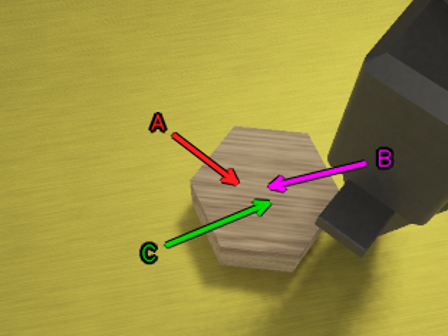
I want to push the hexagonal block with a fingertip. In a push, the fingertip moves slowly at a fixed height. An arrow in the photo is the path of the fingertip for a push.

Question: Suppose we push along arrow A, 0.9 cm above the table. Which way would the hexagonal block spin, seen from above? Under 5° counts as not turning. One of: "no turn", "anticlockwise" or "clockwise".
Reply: no turn
